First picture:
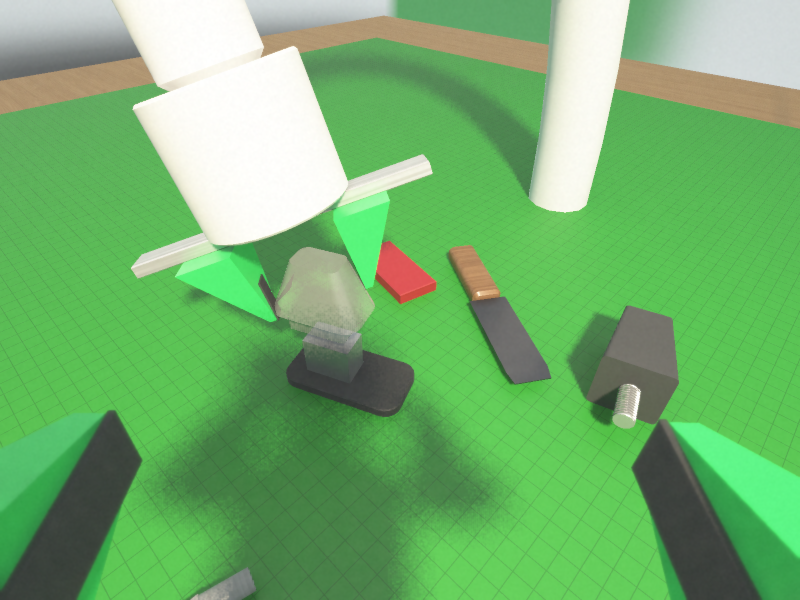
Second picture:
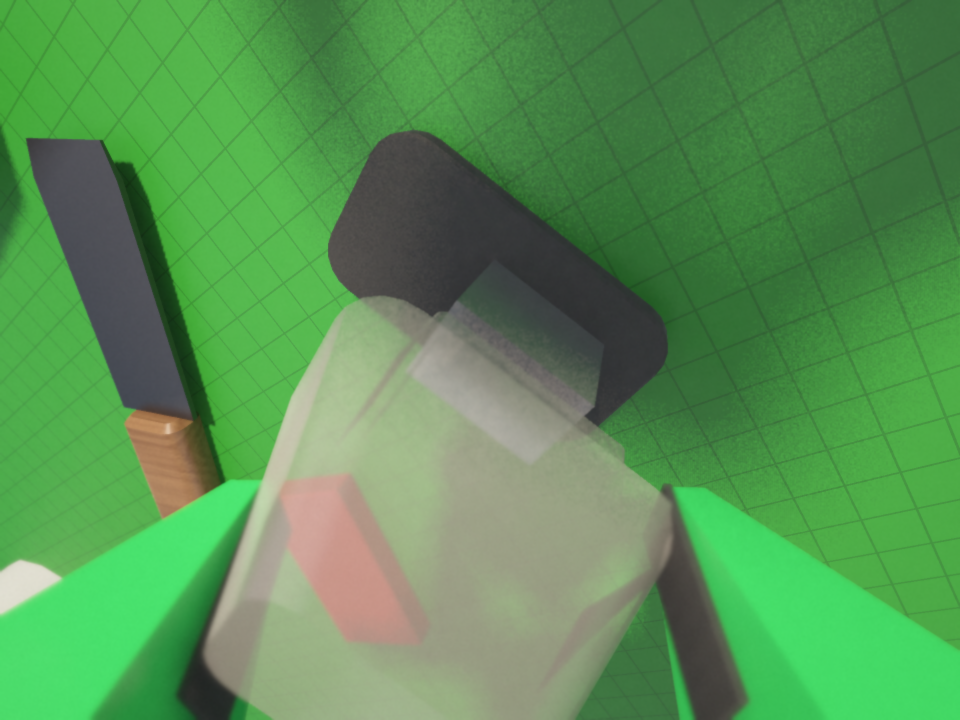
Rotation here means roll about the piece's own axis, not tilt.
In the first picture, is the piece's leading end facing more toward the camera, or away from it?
Away

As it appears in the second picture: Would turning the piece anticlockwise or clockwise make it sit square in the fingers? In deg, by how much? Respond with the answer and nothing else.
Anticlockwise, 33°

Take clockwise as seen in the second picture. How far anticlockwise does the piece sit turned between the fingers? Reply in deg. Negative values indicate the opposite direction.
-33

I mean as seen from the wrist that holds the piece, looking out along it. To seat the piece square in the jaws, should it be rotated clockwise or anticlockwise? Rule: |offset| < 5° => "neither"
Anticlockwise
